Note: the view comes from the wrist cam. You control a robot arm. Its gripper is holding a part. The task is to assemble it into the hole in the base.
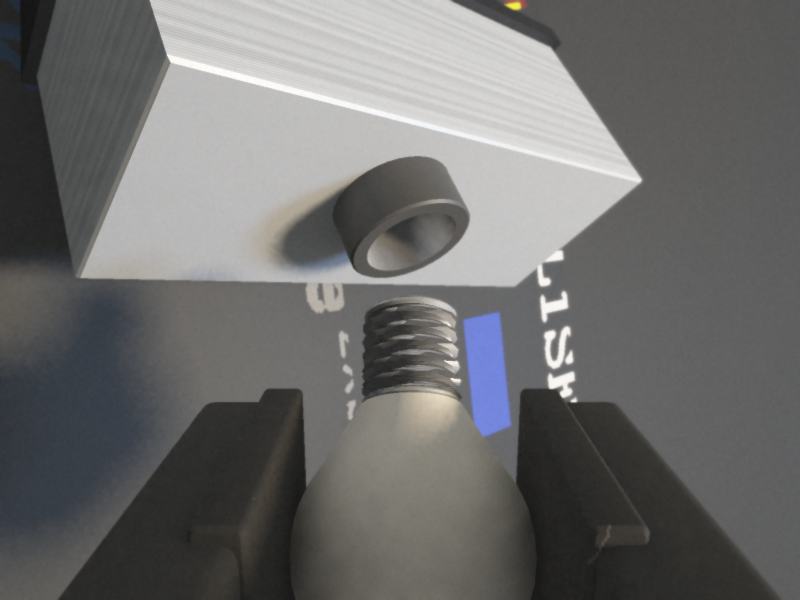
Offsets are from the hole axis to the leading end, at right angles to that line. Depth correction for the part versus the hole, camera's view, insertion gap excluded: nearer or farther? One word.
farther
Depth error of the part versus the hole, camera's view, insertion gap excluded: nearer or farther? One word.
nearer
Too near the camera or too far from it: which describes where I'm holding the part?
Too near the camera.
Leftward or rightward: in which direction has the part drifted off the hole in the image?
Leftward
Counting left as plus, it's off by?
4.8 mm
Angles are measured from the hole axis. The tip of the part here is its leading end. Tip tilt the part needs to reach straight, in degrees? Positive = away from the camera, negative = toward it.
-6°
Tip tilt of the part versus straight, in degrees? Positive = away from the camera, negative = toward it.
+6°
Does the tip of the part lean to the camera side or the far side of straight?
It leans to the far side, by 6°.
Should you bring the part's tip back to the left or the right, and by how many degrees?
The left, 21°
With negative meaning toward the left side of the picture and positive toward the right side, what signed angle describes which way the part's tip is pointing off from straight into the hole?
+21°
